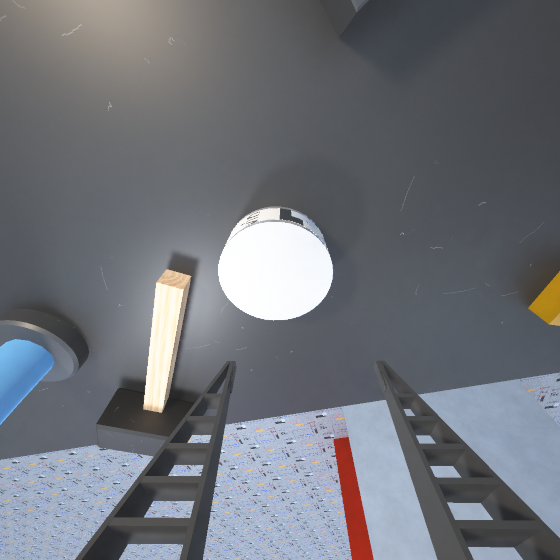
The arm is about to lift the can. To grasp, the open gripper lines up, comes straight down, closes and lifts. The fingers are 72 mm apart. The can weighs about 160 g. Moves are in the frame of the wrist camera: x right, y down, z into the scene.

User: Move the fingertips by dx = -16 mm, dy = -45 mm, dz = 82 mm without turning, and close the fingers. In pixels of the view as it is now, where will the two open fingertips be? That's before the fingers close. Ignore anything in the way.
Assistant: (234, 278) and (319, 277)

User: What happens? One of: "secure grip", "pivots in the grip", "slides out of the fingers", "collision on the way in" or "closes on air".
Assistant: collision on the way in
